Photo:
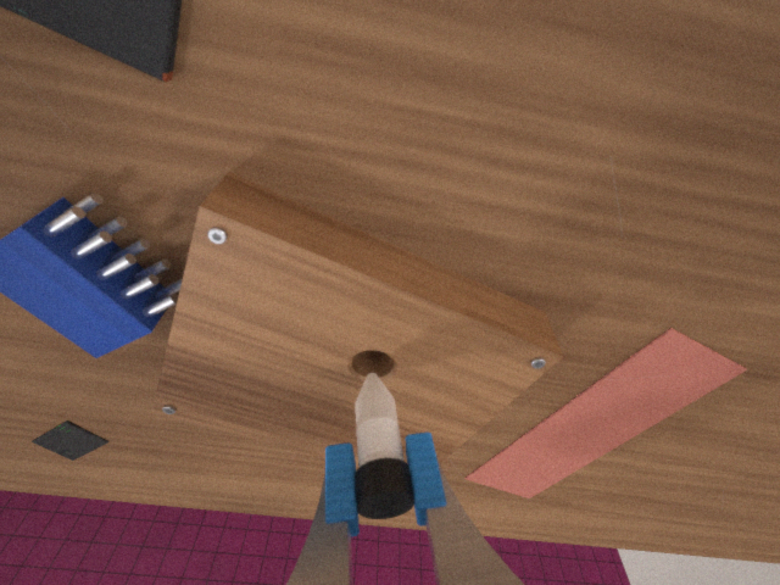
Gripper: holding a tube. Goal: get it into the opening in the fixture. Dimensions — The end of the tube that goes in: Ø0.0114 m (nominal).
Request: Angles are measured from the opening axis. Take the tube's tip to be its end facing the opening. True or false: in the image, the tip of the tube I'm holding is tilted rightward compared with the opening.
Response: False
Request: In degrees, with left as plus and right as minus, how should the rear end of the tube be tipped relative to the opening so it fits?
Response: +7.8°
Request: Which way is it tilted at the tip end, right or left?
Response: left
